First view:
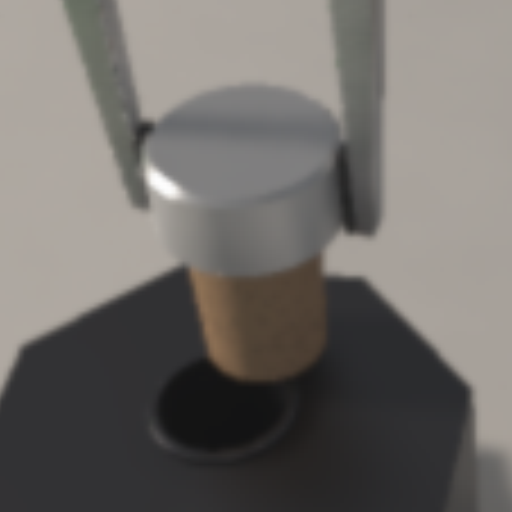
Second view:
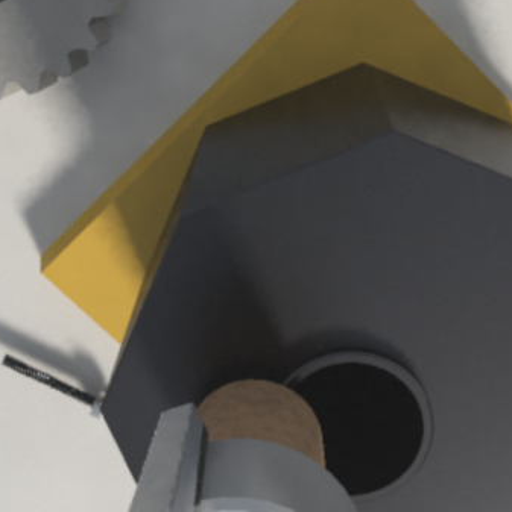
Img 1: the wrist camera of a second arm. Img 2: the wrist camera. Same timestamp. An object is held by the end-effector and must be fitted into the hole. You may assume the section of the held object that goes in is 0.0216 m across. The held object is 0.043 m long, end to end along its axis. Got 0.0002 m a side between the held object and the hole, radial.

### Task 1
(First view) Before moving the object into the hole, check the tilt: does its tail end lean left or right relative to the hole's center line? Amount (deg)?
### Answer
2° right
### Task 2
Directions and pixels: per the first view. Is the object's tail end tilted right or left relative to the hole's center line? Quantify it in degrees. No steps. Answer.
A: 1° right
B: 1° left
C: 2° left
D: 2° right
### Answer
D
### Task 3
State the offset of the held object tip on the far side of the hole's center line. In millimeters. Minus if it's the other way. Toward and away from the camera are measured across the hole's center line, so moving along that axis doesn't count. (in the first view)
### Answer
10.8
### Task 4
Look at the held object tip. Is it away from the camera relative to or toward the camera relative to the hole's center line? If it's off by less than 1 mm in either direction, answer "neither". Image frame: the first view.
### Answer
away
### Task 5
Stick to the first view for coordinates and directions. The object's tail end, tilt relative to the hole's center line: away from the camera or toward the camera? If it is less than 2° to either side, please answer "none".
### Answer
none
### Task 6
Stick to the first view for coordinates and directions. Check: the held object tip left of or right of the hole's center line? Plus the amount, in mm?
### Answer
9.4 mm right
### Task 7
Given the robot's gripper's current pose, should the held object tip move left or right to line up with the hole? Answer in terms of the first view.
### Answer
left
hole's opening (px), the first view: [222, 401]
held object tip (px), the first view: [267, 338]
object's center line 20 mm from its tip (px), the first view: [255, 249]
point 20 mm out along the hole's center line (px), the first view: [203, 315]
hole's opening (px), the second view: [350, 430]
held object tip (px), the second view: [254, 441]
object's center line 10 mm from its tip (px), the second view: [250, 476]
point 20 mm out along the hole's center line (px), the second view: [360, 502]
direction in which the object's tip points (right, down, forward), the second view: [0.03, -0.22, 0.97]
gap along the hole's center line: 1.6 mm
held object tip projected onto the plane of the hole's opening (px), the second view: [254, 436]
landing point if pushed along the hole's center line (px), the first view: [268, 344]
